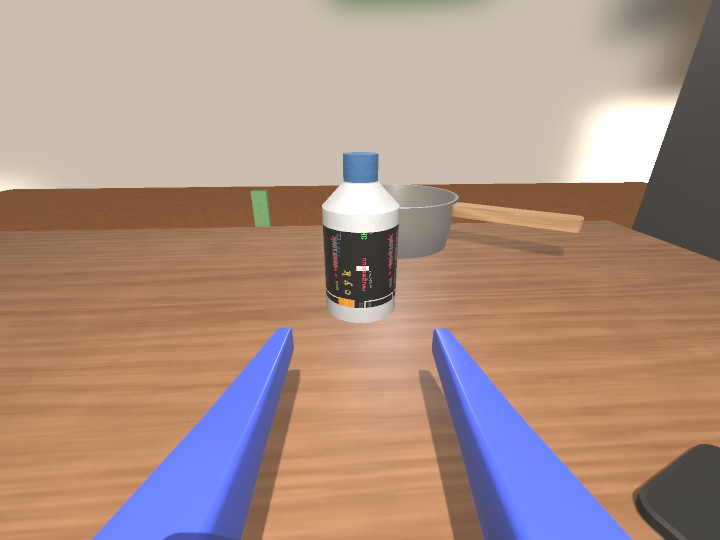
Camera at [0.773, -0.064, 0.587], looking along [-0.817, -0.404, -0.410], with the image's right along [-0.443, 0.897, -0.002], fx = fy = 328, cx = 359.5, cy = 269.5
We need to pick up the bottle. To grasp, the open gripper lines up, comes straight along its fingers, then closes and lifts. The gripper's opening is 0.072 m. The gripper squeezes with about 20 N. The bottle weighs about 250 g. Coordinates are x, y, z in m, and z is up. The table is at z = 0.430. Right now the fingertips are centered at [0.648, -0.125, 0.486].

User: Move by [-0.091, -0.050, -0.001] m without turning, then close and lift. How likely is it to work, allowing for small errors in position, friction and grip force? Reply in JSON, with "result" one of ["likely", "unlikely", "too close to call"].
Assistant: {"result": "unlikely"}

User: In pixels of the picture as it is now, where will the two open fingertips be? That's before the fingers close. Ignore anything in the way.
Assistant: [311, 262] and [401, 262]
